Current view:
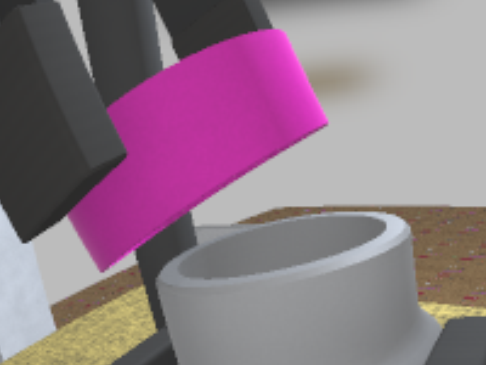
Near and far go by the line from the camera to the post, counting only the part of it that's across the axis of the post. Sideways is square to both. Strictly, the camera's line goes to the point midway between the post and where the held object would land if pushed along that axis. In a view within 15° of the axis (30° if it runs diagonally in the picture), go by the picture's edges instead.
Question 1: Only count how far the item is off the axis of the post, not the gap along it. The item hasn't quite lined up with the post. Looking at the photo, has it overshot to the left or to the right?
It has overshot to the left.
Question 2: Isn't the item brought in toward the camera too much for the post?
No
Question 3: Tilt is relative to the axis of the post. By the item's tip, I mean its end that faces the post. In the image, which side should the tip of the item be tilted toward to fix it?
Left
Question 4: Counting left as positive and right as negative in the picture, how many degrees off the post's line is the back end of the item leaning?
20°
